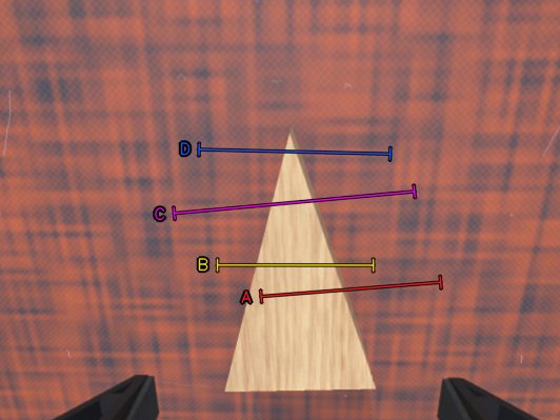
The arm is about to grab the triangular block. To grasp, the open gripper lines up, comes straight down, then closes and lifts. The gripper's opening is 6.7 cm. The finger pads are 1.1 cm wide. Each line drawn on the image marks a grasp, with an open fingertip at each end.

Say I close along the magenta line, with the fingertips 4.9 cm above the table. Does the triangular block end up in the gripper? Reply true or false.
false
